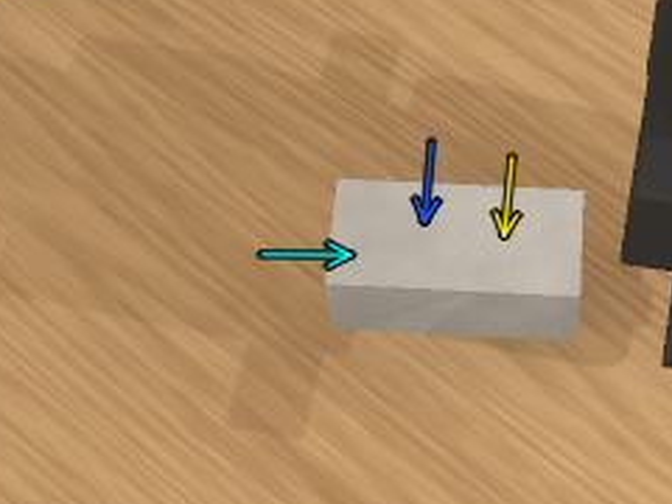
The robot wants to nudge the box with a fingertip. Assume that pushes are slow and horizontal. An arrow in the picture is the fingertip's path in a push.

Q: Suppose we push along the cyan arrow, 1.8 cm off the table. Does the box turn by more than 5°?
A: No.
